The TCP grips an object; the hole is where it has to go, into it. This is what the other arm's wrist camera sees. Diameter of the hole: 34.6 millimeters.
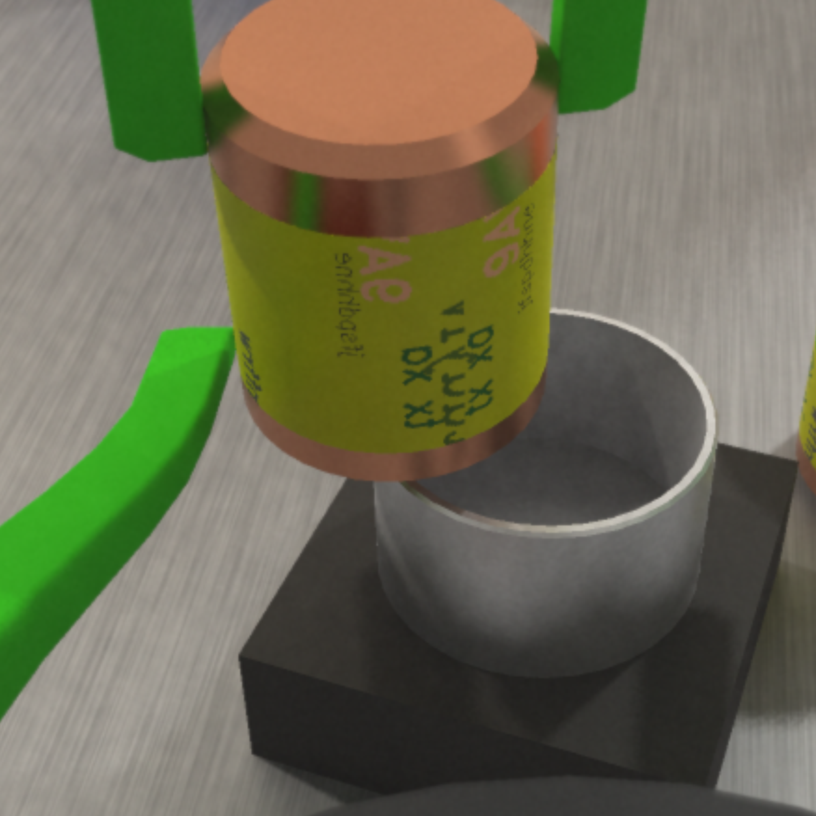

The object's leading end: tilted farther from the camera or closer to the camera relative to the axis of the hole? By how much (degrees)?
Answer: 4° farther
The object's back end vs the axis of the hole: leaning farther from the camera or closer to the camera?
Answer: Closer
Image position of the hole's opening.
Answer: (544, 410)
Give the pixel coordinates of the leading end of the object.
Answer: (395, 384)
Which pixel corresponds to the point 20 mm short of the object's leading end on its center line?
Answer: (388, 233)
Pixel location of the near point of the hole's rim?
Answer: (550, 525)
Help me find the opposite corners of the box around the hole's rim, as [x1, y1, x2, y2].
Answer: [382, 312, 706, 525]
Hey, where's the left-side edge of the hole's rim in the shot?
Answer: (382, 409)
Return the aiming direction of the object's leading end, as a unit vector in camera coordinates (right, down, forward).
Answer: [-0.01, 0.73, 0.69]
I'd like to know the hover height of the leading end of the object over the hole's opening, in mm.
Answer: 3.8
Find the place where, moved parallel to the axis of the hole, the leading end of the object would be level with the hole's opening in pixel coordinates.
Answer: (396, 412)
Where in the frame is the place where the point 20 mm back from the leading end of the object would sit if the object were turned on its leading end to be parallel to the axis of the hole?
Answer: (390, 225)
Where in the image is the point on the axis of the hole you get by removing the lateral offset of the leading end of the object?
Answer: (545, 383)
